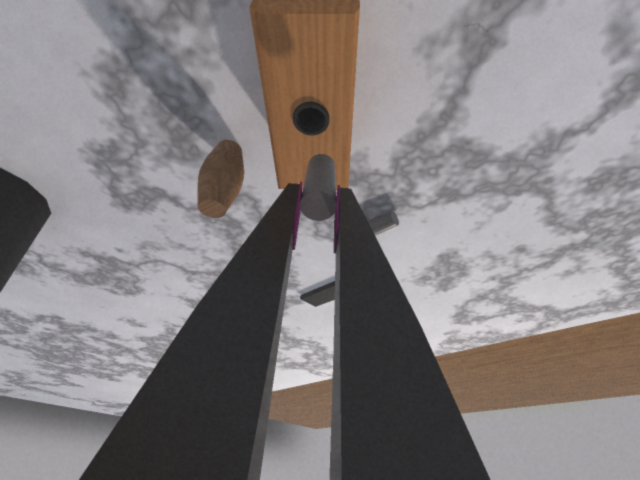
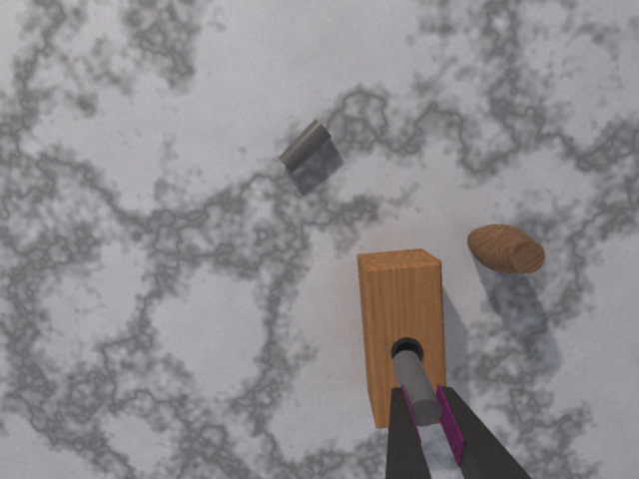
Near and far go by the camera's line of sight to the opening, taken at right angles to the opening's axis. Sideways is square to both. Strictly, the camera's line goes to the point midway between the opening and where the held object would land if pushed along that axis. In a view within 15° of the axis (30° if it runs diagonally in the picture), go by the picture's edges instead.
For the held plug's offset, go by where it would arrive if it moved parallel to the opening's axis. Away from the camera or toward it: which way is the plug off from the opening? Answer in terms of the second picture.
toward
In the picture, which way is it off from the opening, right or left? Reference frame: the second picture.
left
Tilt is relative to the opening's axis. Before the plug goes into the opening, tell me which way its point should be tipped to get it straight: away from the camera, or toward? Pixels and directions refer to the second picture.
Away
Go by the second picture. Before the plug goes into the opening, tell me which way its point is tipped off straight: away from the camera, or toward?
Toward
